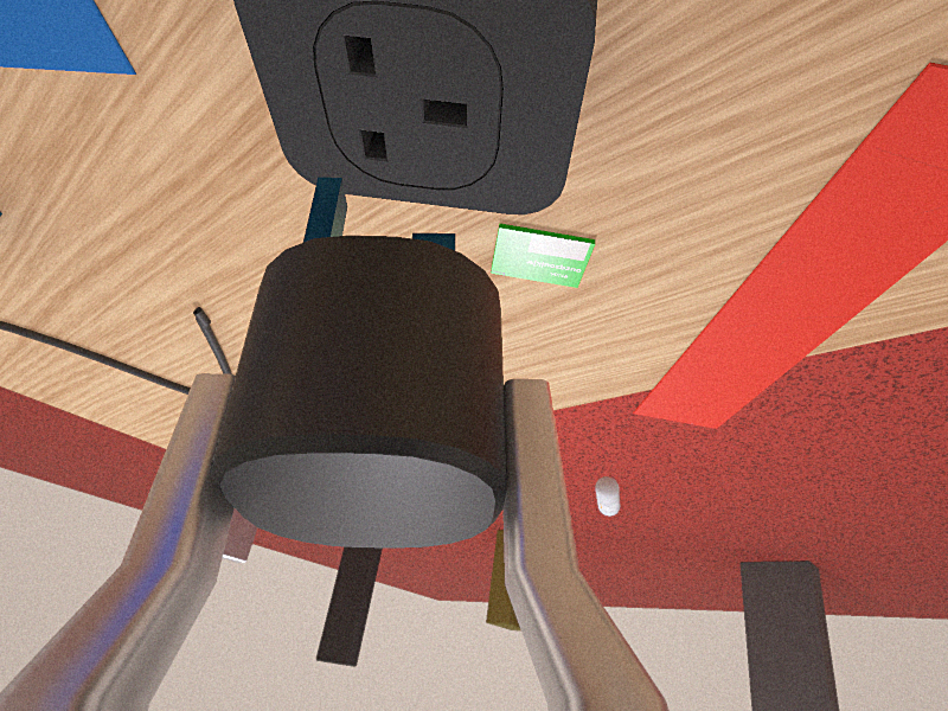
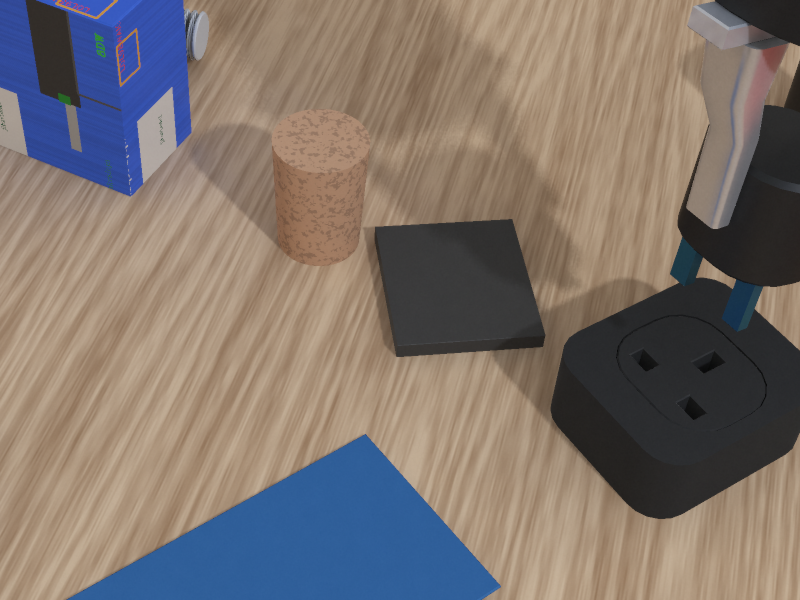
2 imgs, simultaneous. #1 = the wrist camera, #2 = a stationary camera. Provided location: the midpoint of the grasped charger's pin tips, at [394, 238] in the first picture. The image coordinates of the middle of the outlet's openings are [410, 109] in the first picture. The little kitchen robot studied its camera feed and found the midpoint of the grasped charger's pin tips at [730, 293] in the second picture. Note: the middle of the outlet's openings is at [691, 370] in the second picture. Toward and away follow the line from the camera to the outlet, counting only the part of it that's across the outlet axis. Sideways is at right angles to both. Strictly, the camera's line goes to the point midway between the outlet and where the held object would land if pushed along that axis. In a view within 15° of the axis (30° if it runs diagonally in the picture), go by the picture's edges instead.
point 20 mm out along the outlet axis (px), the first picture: [390, 174]
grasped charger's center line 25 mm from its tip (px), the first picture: [382, 347]
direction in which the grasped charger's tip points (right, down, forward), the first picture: [0.00, -0.83, 0.56]
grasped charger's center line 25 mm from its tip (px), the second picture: [756, 224]
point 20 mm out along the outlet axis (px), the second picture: [705, 327]
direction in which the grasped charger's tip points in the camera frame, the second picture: [-0.14, 0.77, 0.63]
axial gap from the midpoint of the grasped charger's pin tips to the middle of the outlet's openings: 35 mm
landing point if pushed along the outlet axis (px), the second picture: [703, 369]
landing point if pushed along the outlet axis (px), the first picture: [428, 118]
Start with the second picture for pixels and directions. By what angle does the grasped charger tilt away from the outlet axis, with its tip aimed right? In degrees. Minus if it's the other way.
-2
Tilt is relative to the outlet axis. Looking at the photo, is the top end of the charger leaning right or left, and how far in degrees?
Right, 2°
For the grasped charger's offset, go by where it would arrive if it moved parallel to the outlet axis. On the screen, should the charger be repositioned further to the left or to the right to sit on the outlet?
It should be repositioned further to the left.
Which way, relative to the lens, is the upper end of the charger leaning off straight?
Away from the lens
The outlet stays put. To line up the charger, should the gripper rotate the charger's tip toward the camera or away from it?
Rotate the tip 9° away from the camera.
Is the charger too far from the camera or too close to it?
Too far from the camera, by 2 mm.
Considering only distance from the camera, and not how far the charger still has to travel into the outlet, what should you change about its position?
Move it closer to the camera
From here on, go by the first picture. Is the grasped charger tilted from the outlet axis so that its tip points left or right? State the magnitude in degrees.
7 deg left
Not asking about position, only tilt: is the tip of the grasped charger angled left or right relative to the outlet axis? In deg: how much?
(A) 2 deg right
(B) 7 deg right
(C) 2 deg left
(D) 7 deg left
D
